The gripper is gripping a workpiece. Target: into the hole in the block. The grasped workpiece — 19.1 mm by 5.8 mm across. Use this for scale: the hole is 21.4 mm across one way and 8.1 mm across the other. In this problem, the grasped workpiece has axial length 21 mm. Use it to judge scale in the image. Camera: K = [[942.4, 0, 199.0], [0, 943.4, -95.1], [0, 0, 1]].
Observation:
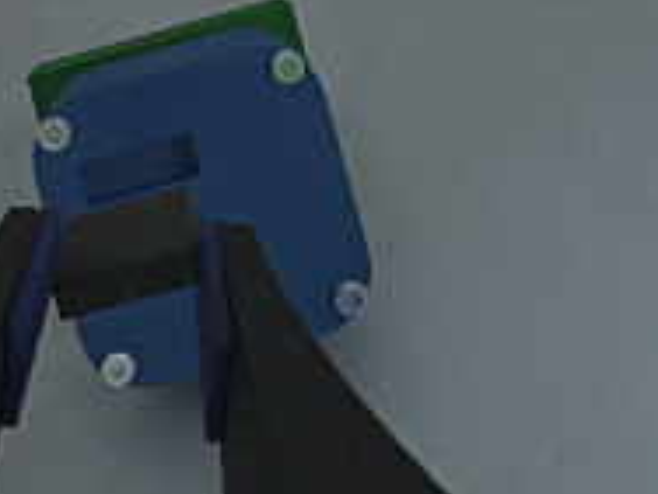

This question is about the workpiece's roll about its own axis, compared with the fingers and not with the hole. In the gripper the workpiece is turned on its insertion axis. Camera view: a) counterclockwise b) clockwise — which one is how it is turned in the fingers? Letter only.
a
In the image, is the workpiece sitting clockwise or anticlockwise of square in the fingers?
anticlockwise
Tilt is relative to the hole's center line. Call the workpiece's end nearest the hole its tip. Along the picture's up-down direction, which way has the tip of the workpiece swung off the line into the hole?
Upward
